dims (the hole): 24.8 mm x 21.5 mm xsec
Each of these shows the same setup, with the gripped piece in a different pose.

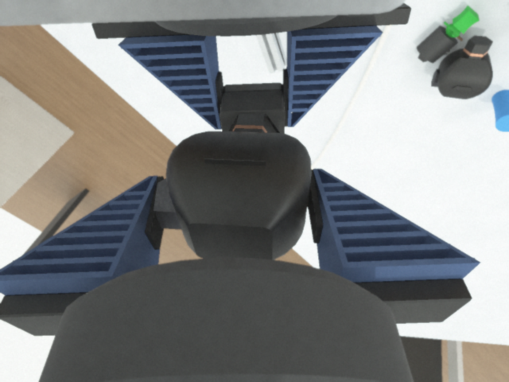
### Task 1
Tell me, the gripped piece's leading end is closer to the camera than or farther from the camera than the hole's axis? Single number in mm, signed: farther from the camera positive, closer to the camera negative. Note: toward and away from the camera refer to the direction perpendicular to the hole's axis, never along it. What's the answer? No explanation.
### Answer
-2.6
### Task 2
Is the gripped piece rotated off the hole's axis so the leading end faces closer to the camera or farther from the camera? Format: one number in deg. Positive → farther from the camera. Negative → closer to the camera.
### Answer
2
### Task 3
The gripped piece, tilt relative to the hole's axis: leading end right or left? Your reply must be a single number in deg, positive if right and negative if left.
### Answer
5

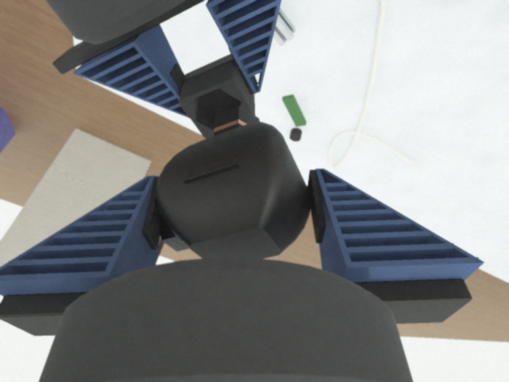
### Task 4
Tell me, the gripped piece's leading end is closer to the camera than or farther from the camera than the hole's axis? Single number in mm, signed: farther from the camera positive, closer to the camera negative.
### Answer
-2.0
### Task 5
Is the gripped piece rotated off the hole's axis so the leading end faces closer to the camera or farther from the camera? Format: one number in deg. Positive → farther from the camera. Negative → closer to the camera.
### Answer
-2
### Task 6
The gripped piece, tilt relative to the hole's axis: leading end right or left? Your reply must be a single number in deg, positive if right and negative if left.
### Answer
-1

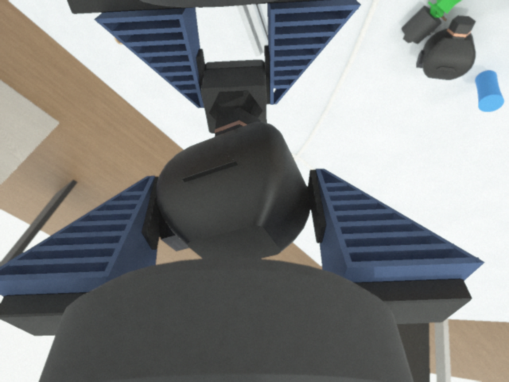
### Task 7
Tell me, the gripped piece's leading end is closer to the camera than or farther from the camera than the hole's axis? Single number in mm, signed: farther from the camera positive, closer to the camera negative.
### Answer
1.6
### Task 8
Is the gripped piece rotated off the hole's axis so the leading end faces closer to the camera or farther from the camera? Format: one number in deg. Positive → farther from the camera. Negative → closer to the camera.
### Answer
0
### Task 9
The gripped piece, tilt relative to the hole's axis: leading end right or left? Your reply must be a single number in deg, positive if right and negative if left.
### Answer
0

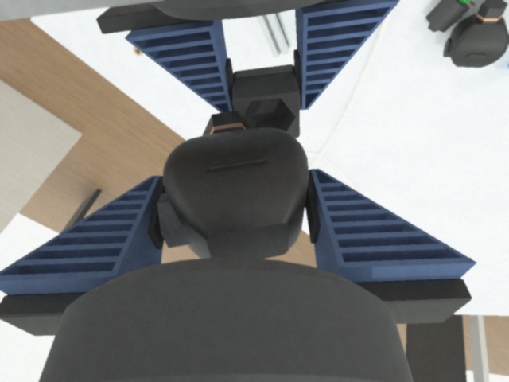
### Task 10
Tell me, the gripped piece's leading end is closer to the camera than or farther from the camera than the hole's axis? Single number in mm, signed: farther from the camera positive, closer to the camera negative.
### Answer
2.5
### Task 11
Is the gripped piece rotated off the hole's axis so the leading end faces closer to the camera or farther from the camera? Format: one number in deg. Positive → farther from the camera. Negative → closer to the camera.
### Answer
1
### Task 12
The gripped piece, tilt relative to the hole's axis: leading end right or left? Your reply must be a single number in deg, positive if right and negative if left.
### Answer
-9

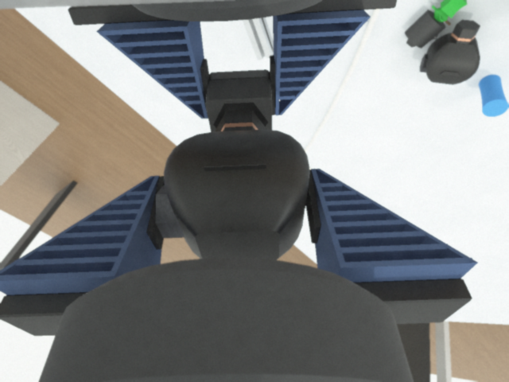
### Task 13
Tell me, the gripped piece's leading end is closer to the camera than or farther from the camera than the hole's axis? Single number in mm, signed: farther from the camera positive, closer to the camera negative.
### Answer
0.0
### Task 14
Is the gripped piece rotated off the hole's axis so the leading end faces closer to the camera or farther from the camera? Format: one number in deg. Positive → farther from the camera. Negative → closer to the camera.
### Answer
0
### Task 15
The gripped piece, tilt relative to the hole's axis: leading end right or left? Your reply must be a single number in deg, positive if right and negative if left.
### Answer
0

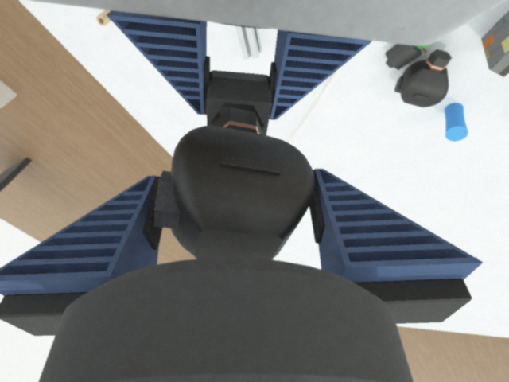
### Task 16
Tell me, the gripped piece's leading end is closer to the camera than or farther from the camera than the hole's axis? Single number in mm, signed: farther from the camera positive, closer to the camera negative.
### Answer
-2.9
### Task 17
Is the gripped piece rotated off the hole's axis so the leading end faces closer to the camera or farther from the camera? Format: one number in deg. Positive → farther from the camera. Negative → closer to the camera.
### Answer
0
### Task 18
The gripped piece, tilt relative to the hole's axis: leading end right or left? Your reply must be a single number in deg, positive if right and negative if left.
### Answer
-1

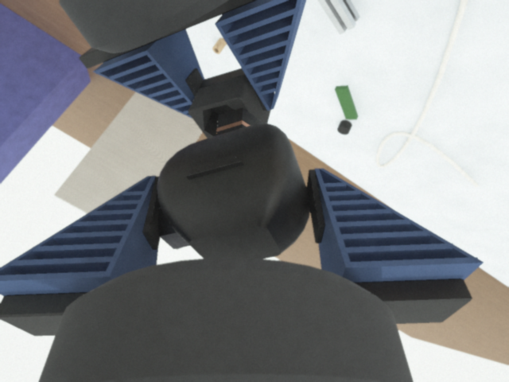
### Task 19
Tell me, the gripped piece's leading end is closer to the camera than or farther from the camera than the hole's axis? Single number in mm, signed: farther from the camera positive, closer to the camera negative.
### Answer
-4.8
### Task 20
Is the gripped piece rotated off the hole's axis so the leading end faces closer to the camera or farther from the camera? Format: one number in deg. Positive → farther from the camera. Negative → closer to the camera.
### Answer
9
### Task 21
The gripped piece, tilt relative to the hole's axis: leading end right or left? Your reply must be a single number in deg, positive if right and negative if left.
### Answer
-11

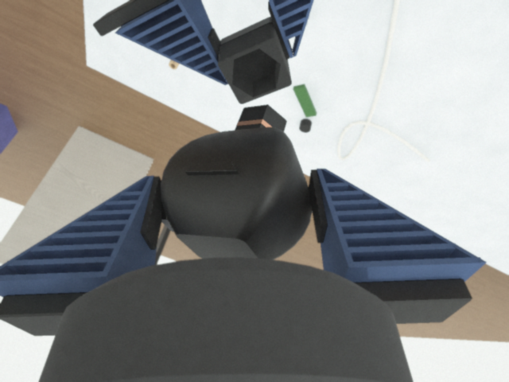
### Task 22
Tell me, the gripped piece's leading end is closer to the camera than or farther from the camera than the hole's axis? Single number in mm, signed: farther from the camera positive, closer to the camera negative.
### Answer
7.0
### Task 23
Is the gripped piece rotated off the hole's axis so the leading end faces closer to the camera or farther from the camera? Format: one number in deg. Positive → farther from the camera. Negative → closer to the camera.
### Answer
-6
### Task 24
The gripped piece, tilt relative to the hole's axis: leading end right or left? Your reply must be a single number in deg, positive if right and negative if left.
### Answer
16
